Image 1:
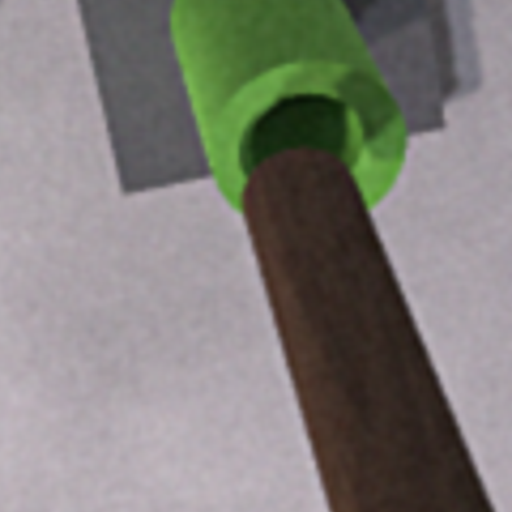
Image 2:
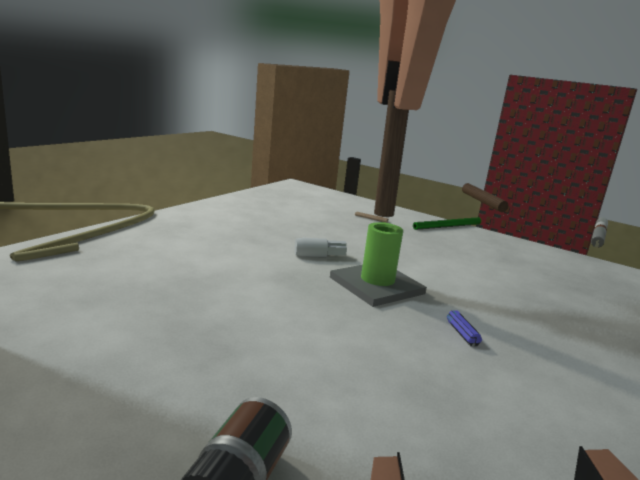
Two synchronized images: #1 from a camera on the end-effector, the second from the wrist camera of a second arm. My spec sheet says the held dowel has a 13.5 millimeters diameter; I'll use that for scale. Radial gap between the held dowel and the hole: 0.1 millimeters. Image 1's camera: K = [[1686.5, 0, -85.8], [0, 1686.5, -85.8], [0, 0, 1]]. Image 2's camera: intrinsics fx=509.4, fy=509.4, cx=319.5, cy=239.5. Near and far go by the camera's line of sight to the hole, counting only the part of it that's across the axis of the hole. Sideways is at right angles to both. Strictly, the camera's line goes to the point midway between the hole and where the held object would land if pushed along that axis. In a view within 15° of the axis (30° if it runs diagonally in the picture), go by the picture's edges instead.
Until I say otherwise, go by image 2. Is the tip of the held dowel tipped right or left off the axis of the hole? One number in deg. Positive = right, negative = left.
1

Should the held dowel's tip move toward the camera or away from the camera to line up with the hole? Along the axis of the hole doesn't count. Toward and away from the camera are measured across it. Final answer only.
Toward

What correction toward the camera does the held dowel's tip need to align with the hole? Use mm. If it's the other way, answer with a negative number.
1.5
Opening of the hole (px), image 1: [308, 149]
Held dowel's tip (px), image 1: [299, 198]
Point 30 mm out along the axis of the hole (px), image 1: [366, 292]
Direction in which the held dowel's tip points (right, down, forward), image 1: [0.02, -0.38, 0.92]
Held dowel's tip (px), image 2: [383, 214]
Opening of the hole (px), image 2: [385, 228]
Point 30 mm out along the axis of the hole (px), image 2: [392, 184]
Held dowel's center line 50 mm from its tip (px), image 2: [394, 138]
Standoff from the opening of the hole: 8.9 mm
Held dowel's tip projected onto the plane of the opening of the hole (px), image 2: [382, 226]
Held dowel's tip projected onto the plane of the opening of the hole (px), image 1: [285, 160]

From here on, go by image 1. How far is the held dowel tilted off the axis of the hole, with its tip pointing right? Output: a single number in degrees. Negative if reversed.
1
